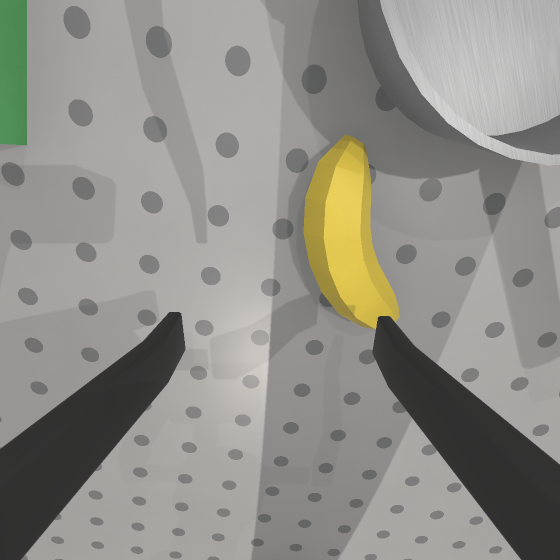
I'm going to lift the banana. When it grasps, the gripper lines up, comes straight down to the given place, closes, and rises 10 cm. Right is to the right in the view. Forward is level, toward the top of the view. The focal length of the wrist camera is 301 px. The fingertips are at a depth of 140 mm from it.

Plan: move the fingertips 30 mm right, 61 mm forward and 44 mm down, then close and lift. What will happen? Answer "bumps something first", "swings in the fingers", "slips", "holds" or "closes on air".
holds

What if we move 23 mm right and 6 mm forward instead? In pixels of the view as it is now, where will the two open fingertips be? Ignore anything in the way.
(231, 320) and (425, 324)

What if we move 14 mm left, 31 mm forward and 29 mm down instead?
(165, 249) and (338, 253)

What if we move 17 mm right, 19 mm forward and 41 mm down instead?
(232, 264) and (388, 267)
